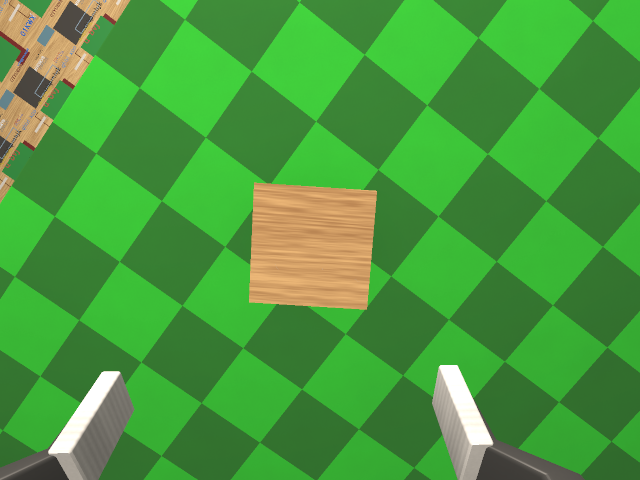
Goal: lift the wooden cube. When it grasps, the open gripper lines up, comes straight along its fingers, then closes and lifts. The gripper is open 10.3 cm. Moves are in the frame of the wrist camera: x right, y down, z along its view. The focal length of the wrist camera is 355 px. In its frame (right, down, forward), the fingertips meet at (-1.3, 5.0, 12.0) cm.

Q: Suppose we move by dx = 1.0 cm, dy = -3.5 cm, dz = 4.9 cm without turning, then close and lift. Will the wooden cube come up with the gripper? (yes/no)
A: no

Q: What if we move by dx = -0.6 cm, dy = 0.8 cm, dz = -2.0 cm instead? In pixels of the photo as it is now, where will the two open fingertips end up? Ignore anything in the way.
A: (69, 449) and (438, 441)

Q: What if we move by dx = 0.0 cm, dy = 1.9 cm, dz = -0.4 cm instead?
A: (122, 453) and (438, 447)
